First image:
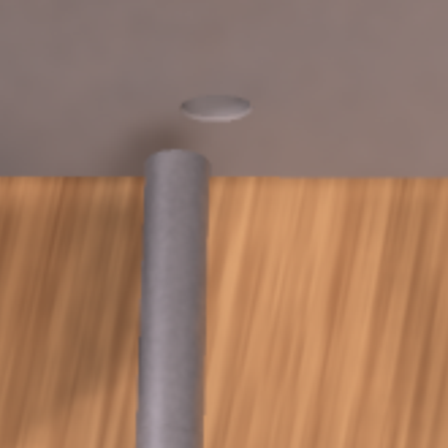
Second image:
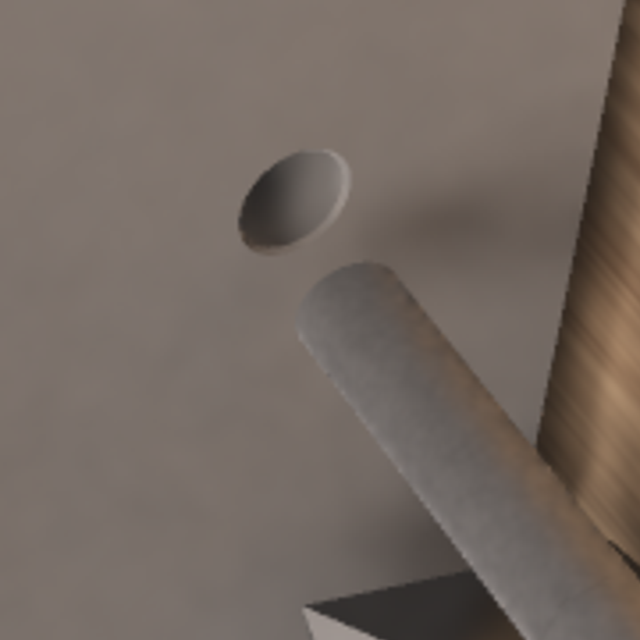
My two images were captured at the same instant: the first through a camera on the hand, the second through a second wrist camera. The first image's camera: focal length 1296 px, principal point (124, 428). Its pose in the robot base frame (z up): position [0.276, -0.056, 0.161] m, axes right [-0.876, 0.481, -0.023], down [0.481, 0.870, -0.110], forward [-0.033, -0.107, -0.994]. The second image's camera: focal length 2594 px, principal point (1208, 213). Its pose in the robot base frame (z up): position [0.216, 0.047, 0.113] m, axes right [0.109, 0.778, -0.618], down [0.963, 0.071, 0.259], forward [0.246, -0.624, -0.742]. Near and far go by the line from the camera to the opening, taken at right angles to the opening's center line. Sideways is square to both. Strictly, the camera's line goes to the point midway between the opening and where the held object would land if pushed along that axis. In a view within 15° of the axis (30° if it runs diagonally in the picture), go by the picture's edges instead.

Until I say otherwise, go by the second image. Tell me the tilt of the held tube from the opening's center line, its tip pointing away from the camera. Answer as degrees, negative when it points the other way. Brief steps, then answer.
If it were straight, the held tube would be seen about 52° from end-on
It's seen about 49° from end-on
Its back end leans 52 - 49 = 3° towards the camera, so its tip points away from the camera
Final answer: +3

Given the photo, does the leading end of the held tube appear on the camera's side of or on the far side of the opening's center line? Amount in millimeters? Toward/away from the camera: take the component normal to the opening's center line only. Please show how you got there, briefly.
The second image: tip at (348, 306), opening at (295, 202)
The first image: tip at (177, 164), opening at (216, 108)
Let g be the gap along the axis, d the offset away from the second image's camera, and s the offset downward in the second image
s ≈ 2.4 mm
In the second image it looks 6.5 mm out along the axis: 0.76 g + 0.64 d - 0.01 s = 6.5
In the first image it looks -4.0 mm across the axis (right is positive): -0.8 d - 0.6 s = -4.0
Solving: g = 5.9 mm, d = 3.2 mm
Final answer: far side, 3.2 mm

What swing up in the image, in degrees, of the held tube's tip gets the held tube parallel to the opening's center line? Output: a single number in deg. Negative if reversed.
-7
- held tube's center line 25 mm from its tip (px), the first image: (170, 396)
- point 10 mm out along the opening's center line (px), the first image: (215, 202)
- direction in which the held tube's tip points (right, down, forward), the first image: [0.04, -0.97, 0.24]
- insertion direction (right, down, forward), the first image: [0.01, -0.99, 0.11]
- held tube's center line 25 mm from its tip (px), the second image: (557, 576)
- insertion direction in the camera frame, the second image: [-0.73, -0.53, 0.42]
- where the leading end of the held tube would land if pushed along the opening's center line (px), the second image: (291, 253)
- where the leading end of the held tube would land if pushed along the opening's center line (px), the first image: (178, 109)

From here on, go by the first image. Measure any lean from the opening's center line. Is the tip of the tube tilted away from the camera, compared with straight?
Yes

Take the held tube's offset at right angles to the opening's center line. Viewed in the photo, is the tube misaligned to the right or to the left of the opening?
Left

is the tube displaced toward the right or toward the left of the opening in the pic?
toward the left
